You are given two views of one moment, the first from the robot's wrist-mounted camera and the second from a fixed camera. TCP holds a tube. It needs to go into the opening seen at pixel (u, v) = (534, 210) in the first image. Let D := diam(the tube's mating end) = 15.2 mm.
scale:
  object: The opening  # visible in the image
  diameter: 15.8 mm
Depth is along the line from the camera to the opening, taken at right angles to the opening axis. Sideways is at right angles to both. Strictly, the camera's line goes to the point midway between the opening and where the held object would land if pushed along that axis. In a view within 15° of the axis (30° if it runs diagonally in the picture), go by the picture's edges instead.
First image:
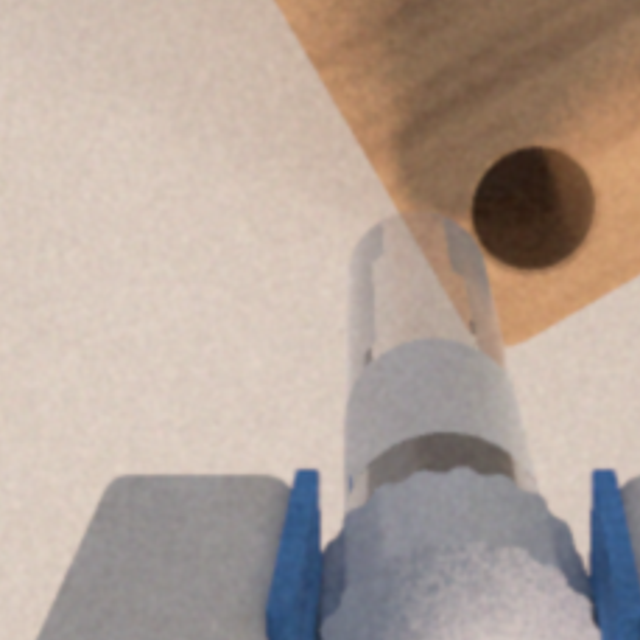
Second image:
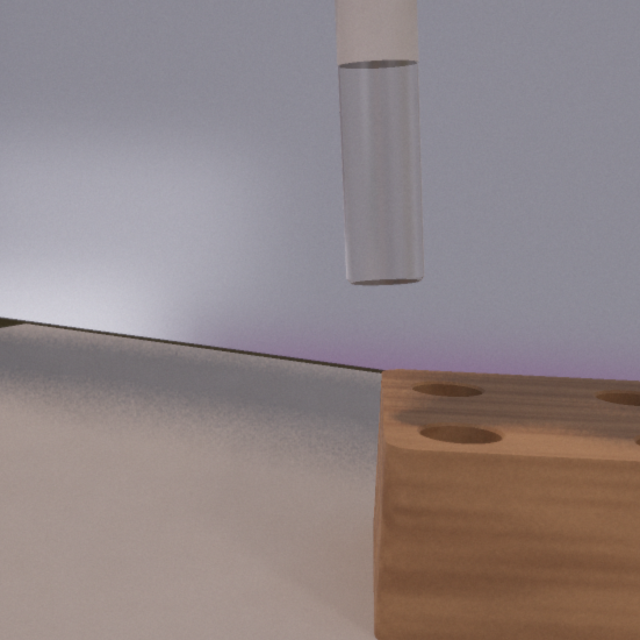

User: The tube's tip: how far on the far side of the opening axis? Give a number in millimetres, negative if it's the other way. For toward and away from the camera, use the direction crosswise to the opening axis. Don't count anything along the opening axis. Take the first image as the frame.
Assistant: -9.5

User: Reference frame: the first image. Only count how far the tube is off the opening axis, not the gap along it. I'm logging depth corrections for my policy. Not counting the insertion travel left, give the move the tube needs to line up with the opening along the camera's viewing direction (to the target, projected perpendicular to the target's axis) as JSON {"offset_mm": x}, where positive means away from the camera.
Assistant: {"offset_mm": 9.5}

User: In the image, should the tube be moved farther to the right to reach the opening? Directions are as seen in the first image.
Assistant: Yes

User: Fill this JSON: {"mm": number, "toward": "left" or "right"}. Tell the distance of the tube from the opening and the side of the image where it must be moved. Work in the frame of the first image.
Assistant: {"mm": 15.7, "toward": "right"}

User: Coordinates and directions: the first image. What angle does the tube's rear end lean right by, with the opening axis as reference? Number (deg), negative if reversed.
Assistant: -5

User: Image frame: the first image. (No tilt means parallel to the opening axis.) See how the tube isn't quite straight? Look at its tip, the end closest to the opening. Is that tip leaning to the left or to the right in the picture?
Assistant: Right

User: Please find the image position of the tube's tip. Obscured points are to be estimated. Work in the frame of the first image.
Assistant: (416, 276)

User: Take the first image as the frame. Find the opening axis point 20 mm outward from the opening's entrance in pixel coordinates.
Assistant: (568, 255)

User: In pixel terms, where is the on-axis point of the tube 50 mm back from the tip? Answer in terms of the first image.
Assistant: (437, 465)

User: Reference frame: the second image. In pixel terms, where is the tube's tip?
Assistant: (385, 282)

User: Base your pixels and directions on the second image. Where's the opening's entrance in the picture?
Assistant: (461, 432)

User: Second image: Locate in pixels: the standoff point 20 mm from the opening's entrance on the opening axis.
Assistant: (468, 329)

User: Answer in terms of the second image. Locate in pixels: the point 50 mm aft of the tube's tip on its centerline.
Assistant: (376, 12)

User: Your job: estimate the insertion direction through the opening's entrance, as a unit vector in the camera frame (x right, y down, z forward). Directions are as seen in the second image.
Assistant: [-0.04, 0.97, 0.23]

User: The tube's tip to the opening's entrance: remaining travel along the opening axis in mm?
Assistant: 27.1 mm

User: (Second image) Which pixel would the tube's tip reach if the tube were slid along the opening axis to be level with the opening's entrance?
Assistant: (378, 417)

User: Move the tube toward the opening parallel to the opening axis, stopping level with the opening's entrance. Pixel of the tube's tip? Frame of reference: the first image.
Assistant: (388, 213)
